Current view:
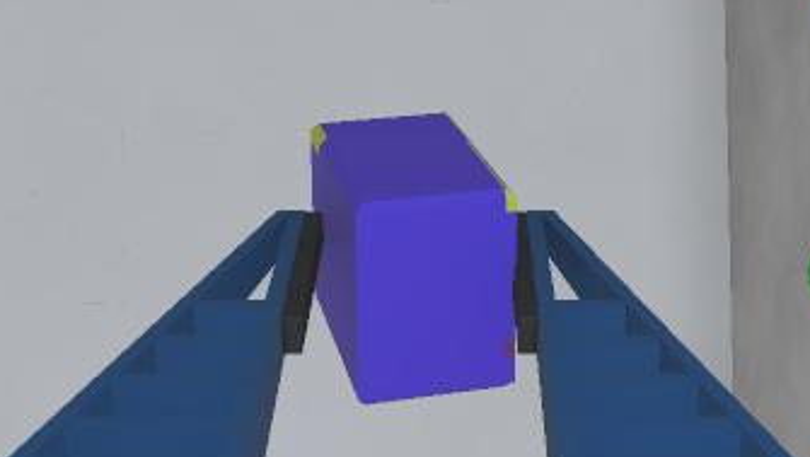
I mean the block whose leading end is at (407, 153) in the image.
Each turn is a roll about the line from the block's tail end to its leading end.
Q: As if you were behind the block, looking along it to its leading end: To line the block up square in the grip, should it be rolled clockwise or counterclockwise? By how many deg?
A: Counterclockwise, 14.7 degrees
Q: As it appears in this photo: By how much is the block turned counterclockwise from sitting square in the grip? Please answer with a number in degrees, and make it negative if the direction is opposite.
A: 14.7
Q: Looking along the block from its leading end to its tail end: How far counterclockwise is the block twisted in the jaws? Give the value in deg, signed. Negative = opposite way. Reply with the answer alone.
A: 14.7
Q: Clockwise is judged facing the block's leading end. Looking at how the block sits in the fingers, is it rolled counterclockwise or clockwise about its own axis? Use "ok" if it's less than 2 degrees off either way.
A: Counterclockwise
